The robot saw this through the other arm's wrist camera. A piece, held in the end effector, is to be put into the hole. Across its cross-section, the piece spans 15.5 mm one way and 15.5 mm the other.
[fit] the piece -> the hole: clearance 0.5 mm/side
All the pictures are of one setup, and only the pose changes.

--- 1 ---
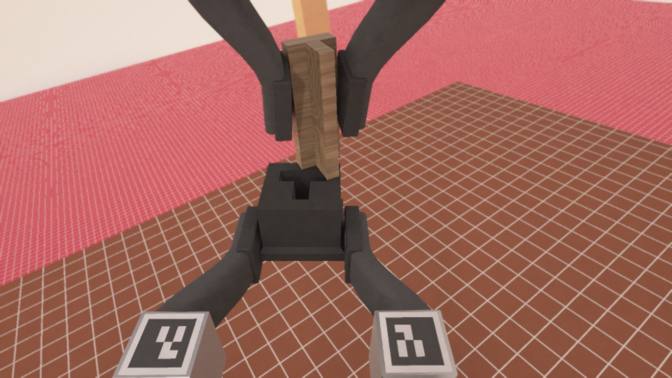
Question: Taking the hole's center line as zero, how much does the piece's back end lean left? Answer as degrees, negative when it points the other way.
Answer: +3
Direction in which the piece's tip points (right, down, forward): [0.04, 0.77, 0.64]

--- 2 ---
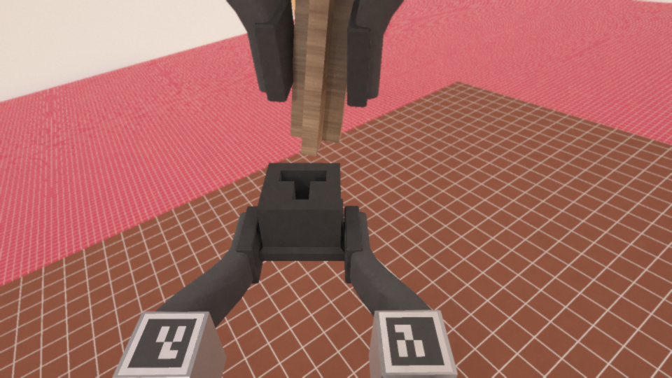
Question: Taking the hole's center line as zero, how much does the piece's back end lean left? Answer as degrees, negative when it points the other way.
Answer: -6
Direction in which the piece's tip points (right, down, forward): [-0.11, 0.82, 0.57]

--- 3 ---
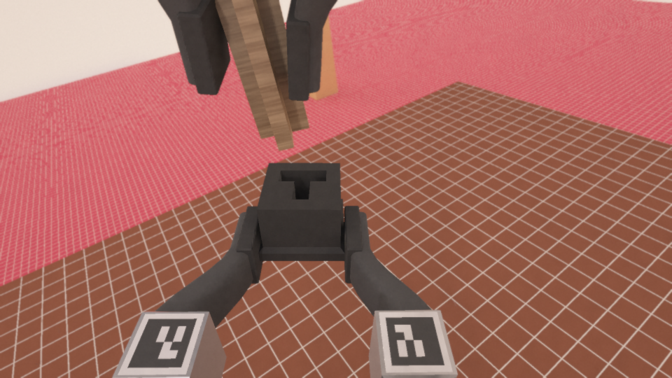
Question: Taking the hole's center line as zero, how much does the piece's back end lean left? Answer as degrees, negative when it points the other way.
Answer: +10
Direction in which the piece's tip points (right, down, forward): [0.17, 0.78, 0.60]

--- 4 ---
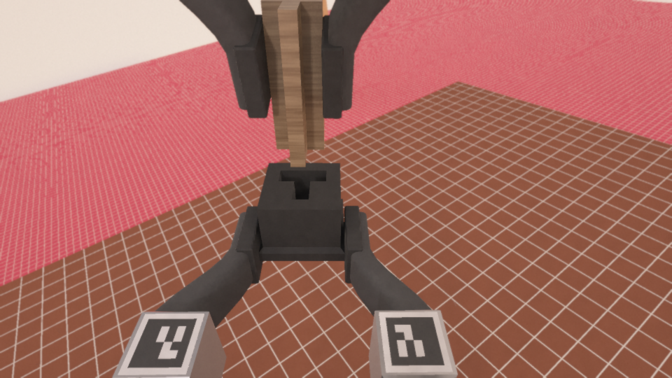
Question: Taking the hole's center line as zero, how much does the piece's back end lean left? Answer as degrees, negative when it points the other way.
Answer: 0
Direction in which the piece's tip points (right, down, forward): [-0.01, 0.79, 0.61]
